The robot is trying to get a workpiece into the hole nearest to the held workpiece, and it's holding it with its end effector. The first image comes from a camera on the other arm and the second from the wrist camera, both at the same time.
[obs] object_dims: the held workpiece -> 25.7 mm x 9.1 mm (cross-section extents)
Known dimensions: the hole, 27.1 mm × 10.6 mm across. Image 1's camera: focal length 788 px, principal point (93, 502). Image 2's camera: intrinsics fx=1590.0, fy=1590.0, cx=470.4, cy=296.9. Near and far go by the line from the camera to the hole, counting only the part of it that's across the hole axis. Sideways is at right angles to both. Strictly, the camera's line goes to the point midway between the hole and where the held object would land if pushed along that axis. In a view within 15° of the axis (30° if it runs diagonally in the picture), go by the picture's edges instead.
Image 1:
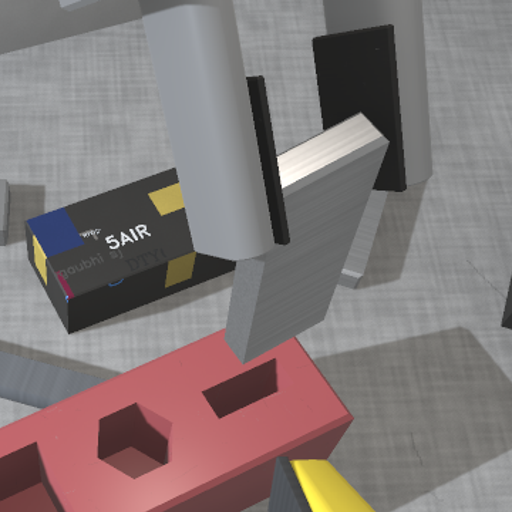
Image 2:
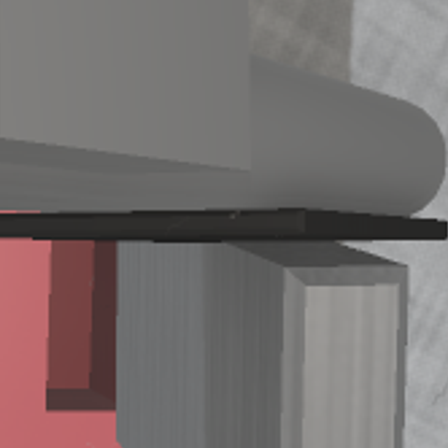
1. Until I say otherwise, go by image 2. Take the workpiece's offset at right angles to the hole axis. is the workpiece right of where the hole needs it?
yes
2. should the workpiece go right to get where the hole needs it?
no
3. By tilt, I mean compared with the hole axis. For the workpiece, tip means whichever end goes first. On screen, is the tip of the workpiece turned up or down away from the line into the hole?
up
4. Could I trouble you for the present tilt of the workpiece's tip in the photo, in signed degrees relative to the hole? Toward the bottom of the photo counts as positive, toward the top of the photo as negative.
-5°
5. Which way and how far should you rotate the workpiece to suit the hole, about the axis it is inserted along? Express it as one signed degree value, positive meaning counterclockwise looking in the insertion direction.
-2°
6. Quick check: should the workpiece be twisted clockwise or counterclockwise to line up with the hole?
clockwise
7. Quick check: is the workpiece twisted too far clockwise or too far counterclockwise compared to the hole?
counterclockwise
